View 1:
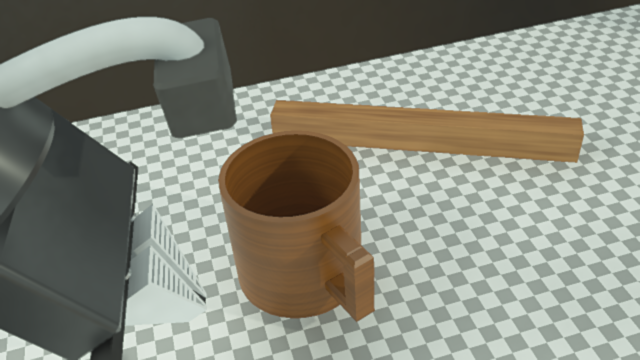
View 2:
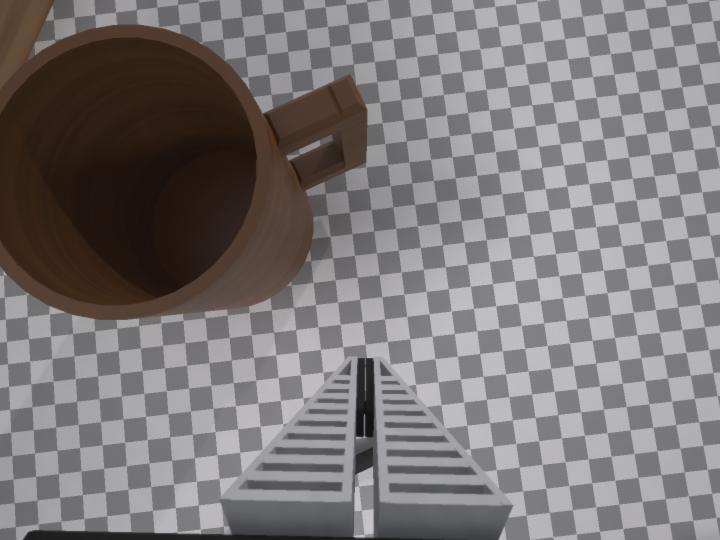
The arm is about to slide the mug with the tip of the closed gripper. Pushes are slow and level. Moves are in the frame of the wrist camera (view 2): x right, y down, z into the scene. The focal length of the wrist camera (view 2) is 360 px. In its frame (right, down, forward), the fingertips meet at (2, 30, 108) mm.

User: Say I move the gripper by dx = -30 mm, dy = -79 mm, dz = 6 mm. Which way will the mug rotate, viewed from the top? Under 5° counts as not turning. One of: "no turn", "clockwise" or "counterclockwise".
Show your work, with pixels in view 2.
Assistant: The push goes from (365, 371) to (271, 117).
In view 2, it goes mostly up.
The center of mass is at (215, 202). Projected to the push's height, it's at (188, 186).
The push's line passes right of the center of mass.
Pushing up, right of the center of mass, turns it counterclockwise.
Answer: counterclockwise

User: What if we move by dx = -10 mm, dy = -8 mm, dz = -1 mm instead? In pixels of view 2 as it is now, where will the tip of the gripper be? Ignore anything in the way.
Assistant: (332, 345)

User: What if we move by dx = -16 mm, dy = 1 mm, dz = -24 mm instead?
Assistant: (299, 403)

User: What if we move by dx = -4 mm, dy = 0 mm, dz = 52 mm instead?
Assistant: (355, 338)
